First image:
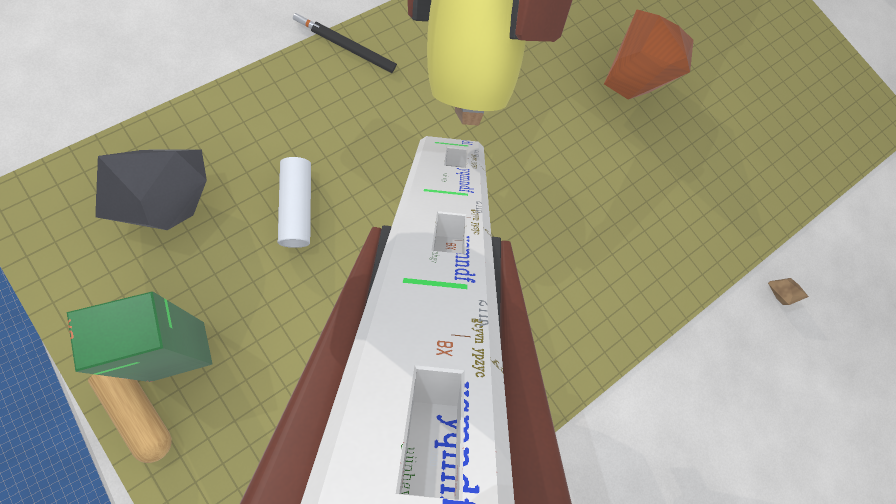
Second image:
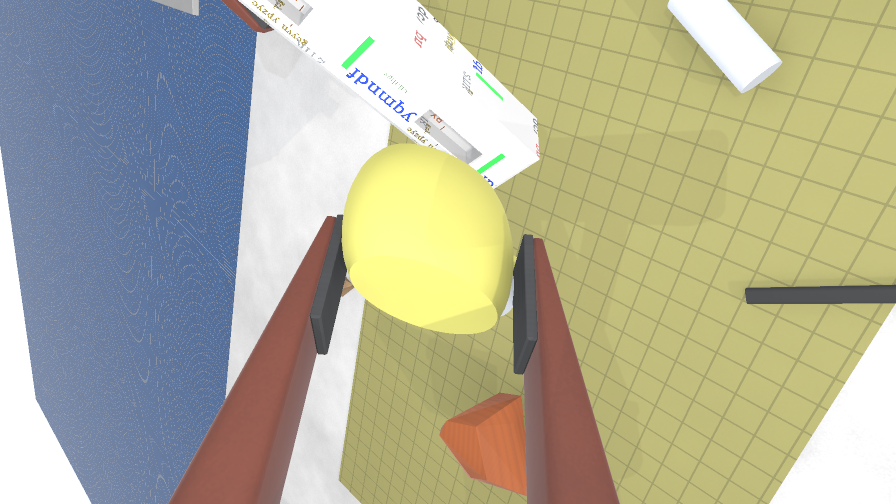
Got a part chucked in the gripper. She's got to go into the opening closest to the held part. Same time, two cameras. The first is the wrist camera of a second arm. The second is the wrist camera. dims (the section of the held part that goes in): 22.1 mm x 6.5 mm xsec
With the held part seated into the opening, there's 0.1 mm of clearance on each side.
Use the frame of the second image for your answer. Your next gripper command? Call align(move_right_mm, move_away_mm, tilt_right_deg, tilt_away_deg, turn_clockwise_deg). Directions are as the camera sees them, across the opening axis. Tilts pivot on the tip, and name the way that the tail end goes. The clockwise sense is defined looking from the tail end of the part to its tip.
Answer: align(1.5, -1.3, 0, 0, 9)

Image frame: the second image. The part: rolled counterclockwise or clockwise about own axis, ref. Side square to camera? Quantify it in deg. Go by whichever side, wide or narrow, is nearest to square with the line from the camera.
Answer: 31° clockwise

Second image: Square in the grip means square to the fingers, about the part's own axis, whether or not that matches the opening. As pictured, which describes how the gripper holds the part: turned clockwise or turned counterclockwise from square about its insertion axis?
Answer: It's held turned clockwise from square.
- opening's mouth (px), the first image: (456,156)
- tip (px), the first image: (466,118)
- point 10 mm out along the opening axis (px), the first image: (459,127)
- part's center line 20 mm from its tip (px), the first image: (473,54)
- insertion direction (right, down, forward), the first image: [-0.10, 0.90, 0.43]
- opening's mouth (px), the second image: (448,139)
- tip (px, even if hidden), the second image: (440,171)
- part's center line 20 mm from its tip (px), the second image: (434,221)
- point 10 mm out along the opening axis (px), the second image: (446,161)
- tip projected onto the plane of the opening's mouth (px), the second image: (443,142)
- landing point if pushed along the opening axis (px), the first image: (462,157)
